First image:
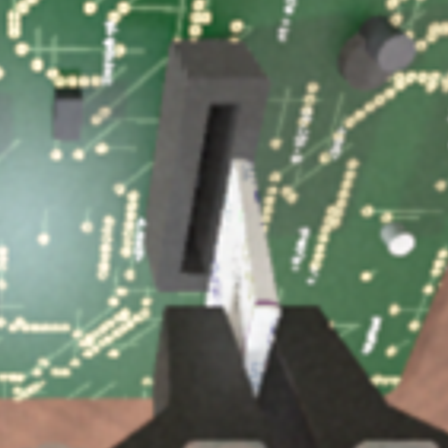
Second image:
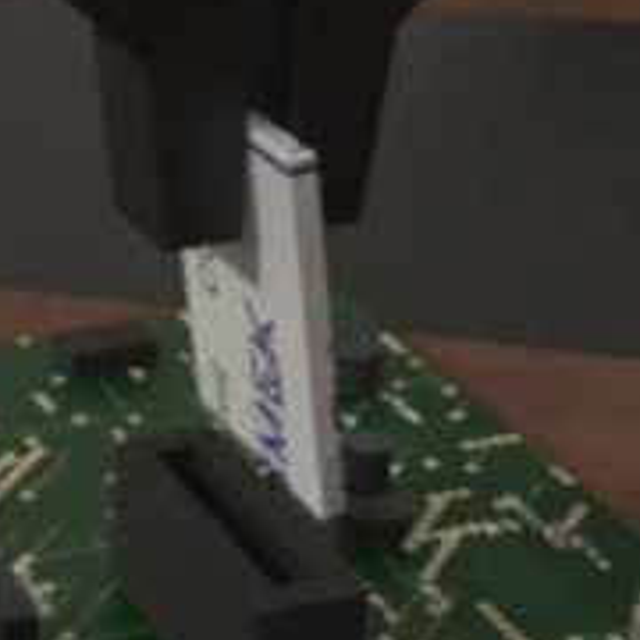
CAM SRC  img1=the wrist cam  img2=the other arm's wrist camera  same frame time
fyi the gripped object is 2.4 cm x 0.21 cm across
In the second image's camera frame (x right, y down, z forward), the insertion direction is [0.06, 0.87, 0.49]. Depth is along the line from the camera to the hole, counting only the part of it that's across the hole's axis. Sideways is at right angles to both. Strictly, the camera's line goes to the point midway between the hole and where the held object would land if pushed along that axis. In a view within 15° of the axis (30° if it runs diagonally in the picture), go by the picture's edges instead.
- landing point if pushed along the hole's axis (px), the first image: (215, 216)
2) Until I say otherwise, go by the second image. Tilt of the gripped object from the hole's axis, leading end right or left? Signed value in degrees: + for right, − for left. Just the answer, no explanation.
+7.8
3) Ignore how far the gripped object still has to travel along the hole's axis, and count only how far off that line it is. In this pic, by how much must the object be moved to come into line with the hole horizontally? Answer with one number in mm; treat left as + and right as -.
+2.9 mm
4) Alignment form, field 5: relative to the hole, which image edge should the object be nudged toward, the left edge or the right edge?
Left edge
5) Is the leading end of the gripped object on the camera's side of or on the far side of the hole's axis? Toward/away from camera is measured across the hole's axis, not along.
camera's side
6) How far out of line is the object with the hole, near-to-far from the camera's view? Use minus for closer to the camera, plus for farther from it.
-2.4 mm
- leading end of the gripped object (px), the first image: (226, 243)
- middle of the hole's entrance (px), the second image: (232, 511)
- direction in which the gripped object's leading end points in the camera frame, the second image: [0.20, 0.83, 0.52]
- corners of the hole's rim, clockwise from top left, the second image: (154, 451), (195, 444), (319, 579), (274, 587)
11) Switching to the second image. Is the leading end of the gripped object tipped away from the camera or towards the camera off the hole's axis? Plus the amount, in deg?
away, 3.7 degrees
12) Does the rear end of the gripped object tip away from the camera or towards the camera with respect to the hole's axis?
towards
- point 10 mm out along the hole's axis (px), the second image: (237, 411)
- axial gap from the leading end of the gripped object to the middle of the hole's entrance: 7.2 mm
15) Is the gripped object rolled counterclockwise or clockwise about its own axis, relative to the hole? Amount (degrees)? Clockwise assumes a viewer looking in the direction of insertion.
counterclockwise, 0.6 degrees
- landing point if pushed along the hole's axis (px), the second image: (265, 526)
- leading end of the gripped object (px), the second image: (269, 454)
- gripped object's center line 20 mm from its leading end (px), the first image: (236, 334)
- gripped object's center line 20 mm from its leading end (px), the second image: (247, 244)
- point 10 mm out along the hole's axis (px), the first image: (223, 232)
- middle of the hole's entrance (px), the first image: (208, 194)
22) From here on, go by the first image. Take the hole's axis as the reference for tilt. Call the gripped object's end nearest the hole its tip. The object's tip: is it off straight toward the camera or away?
Away, by 4.1°.
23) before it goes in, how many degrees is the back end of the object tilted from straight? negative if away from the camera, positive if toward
+4.1°
